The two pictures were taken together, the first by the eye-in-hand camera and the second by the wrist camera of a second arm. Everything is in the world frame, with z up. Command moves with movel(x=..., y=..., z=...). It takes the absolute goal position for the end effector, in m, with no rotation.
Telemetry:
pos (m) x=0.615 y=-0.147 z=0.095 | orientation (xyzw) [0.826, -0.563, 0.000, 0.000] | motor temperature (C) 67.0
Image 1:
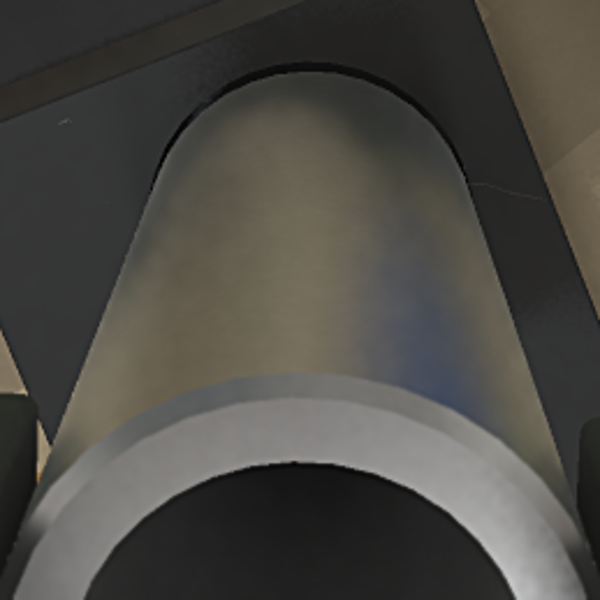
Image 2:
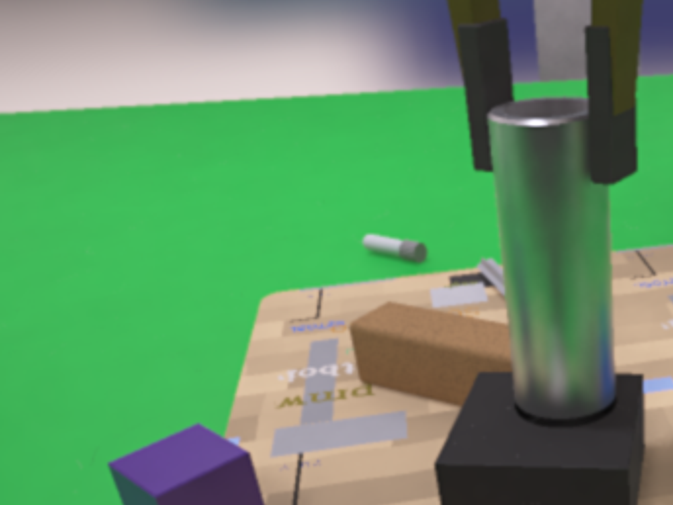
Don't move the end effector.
movel(x=0.615, y=-0.147, z=0.095)

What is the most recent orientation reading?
[0.826, -0.563, 0.000, 0.000]
